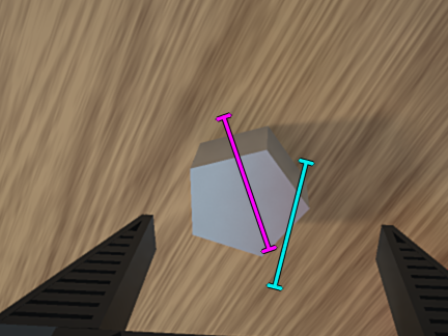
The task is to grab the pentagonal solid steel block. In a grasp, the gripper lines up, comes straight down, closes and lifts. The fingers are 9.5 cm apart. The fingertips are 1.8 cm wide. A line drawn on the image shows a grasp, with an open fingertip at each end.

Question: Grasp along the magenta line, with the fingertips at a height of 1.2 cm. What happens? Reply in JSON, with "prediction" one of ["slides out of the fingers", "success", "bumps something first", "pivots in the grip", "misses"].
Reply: {"prediction": "success"}
